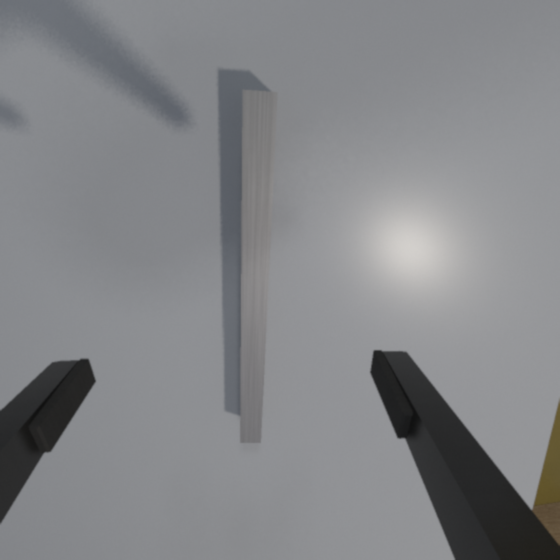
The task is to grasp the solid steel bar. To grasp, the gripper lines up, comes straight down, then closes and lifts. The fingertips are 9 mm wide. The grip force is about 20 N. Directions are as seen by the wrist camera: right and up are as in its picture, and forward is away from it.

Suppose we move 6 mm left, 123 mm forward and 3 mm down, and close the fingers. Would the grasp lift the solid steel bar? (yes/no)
no

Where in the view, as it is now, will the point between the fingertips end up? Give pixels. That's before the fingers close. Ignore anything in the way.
[250, 321]

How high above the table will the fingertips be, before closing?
39 mm

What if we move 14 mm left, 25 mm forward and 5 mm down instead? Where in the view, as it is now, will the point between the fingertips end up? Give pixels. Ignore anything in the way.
[204, 360]

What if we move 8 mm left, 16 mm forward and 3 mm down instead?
[216, 362]

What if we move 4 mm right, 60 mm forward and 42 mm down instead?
[260, 421]

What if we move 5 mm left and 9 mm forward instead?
[223, 357]
